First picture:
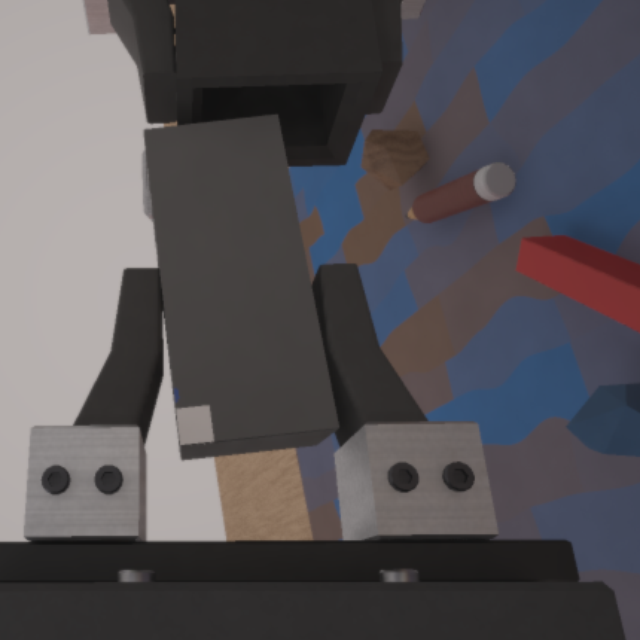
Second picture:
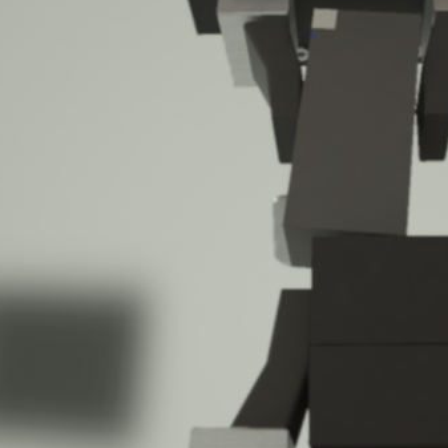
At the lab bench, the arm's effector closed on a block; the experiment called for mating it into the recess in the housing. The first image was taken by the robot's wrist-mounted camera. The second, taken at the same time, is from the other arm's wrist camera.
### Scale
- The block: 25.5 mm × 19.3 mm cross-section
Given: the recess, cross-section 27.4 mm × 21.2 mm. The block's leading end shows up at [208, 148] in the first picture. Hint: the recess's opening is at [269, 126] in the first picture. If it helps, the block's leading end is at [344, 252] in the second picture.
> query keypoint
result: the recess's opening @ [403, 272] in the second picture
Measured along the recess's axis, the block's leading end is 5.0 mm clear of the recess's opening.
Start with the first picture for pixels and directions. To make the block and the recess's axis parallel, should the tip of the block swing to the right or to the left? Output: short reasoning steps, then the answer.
Tip at [208, 148]
50 mm back along its center line: [245, 392]
If it were straight, that would be at [218, 391]
The difference has a component of 27.3 px to the right
At about 5.73 px/mm, that's 27.3 / 5.73 = 4.8 mm
Its rear end leans asin(4.8 / 50) = 6° that way, so its tip points to the left
So: Right
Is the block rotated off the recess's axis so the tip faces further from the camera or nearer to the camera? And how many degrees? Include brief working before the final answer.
If it were straight, the block would be seen about 56° from end-on
It's seen about 59° from end-on
Its rear end leans 59 - 56 = 3° further from the camera, so its tip points nearer to the camera
So: Nearer, 3°
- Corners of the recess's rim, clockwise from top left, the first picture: [203, 94], [348, 90], [327, 153], [200, 157]
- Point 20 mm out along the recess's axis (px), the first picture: [276, 213]
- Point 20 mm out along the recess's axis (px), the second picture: [399, 193]
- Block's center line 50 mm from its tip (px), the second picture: [363, 71]
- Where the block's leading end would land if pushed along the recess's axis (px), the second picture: [345, 273]
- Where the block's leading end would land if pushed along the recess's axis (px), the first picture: [207, 127]
